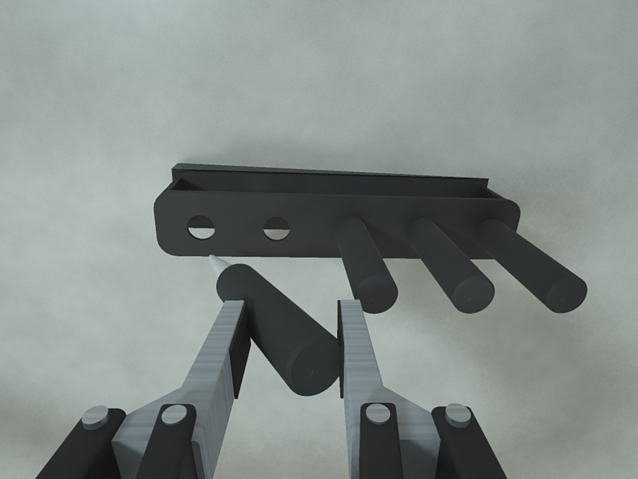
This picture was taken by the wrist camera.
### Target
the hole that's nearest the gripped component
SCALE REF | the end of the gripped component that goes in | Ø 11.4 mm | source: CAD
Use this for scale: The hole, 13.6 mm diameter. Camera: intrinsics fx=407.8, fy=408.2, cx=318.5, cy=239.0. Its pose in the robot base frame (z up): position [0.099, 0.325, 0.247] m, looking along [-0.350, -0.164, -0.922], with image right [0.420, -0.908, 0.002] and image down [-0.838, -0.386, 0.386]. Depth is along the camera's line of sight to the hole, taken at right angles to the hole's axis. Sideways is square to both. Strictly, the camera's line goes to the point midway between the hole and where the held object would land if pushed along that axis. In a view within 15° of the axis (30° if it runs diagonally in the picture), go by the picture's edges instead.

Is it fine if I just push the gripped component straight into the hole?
No. Swing the gripped component's back end 17 degrees left and 18 degrees away from the camera, pivoting on its tip. Move the gripped component 9.9 mm left and 3.1 mm toward the camera. Then guide it straight in.
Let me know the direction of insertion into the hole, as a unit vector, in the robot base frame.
[-0.03, 0.07, -1.00]
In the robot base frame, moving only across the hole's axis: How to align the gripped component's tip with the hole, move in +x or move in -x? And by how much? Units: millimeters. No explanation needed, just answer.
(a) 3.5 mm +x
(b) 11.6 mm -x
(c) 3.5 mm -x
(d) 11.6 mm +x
a
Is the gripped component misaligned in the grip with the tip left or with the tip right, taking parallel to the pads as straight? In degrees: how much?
left, 28 degrees
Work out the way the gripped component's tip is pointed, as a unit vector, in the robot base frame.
[-0.31, 0.37, -0.87]
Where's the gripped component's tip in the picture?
(211, 256)
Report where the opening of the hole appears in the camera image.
(200, 228)
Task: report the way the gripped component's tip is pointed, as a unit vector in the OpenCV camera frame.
[-0.47, -0.22, 0.85]
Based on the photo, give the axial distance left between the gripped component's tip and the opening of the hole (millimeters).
19.1 mm
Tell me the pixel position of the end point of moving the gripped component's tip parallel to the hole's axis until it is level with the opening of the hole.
(217, 240)
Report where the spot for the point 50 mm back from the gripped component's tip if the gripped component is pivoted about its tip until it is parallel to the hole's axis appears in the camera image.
(188, 317)
